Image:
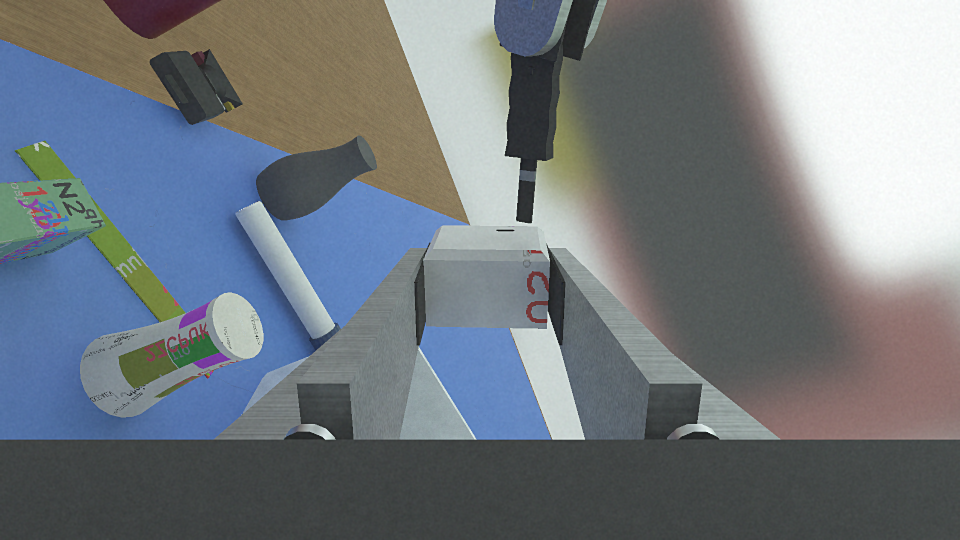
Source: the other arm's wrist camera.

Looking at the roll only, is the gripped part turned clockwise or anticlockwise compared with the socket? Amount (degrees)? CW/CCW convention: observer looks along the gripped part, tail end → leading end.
Hard to tell from this view: probably between 33° clockwise and 5° clockwise. I'd look again from closer, or from another side.
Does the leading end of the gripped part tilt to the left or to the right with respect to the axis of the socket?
left
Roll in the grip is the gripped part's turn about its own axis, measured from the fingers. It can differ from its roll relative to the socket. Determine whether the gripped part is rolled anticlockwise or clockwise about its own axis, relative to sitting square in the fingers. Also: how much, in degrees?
Hard to tell from this view: probably between 7° clockwise and 21° anticlockwise. I'd look again from closer, or from another side.
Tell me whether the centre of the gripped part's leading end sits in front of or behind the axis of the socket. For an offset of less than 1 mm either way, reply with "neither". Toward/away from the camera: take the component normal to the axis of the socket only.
in front
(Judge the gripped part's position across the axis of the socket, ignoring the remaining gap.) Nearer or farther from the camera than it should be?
nearer
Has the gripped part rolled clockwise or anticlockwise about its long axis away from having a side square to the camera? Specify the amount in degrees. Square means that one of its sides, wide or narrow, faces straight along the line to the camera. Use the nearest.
Unclear from this view: probably between 38° clockwise and 10° clockwise. I'd look again from closer, or from another side.
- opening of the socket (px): (505, 230)
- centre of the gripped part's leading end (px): (523, 221)
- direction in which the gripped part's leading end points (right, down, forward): [-0.05, 0.93, 0.36]
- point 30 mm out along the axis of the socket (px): (507, 95)
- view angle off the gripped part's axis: 74°
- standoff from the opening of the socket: 2.8 mm
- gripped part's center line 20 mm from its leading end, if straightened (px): (526, 131)
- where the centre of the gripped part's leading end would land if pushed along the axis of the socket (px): (523, 233)
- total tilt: 3°
